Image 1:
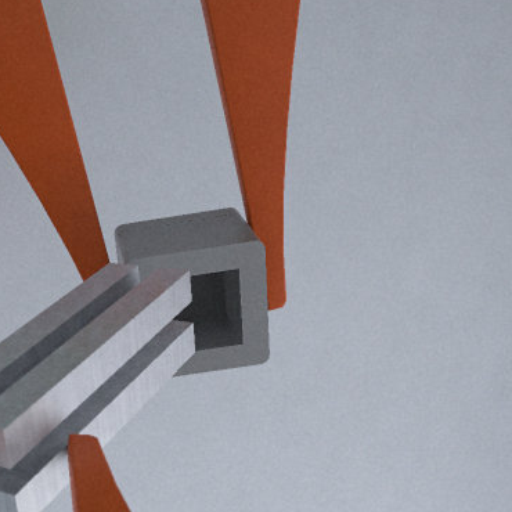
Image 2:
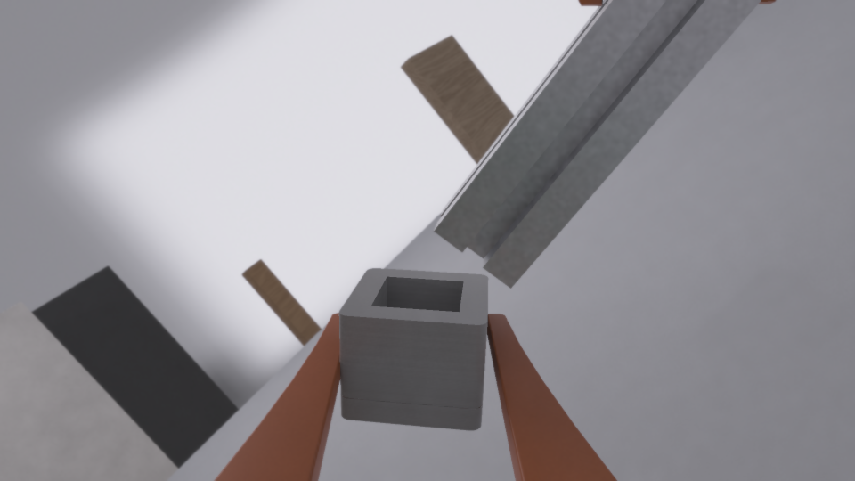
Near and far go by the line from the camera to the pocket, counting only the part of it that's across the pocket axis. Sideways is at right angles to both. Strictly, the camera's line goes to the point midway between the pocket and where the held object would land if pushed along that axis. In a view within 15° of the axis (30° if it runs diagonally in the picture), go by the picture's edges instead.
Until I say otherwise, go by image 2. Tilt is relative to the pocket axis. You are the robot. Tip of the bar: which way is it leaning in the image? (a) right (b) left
b

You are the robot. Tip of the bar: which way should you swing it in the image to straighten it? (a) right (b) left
a

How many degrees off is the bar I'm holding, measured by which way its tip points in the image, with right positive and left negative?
-34°

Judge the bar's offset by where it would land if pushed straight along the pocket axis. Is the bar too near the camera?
Yes

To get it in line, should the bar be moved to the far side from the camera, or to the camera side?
To the far side from the camera, 12.2 mm.

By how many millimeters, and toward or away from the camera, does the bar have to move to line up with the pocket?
12.2 mm away from the camera.

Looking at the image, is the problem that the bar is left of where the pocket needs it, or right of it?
It's right of it.

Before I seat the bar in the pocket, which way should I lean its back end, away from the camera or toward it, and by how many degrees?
Away from the camera, by 5 degrees.

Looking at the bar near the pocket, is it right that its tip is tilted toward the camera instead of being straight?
No
